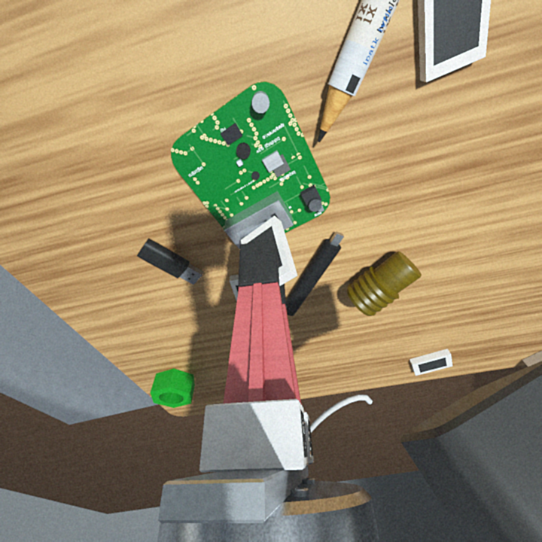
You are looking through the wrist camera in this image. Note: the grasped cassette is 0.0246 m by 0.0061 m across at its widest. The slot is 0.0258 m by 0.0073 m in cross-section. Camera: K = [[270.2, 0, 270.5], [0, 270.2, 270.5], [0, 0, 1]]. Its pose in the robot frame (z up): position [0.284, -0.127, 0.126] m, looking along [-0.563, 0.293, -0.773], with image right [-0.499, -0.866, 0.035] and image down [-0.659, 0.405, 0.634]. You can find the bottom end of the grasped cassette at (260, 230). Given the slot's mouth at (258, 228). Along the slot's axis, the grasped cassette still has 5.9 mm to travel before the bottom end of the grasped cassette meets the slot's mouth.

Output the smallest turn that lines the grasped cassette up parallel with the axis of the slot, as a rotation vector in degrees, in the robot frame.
[0, 17, 0]
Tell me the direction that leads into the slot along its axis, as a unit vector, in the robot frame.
[0.00, 0.00, -1.00]
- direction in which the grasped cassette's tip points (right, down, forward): [-0.19, -0.80, 0.57]
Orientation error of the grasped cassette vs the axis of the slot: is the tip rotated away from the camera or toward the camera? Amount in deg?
toward, 15°
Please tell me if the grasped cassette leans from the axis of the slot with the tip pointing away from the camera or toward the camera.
toward
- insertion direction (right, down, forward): [-0.03, -0.63, 0.77]
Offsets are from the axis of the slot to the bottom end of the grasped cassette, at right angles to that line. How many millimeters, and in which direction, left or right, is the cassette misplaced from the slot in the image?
1.1 mm, right
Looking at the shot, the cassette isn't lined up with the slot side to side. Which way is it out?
Right
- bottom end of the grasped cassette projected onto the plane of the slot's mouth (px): (260, 225)
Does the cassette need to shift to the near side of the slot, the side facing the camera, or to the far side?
far
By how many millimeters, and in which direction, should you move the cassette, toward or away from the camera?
1.7 mm away from the camera
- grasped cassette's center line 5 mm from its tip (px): (262, 237)
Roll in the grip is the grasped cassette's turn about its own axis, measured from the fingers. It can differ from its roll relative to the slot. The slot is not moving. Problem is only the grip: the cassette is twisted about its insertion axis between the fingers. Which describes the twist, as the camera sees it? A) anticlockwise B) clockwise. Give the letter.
A
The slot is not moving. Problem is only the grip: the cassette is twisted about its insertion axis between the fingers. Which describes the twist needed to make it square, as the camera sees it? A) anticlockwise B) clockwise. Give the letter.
B
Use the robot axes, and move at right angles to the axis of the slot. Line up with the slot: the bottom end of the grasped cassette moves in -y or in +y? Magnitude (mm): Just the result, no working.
+y, 1.8 mm
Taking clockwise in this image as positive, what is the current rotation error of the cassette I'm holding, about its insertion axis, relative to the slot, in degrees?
-10°
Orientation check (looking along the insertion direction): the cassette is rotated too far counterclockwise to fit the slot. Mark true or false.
True
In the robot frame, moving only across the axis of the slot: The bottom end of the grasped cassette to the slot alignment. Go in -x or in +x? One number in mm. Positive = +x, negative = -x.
-0.9
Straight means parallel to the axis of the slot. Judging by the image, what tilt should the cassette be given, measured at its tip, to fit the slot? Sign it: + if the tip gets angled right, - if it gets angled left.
9°
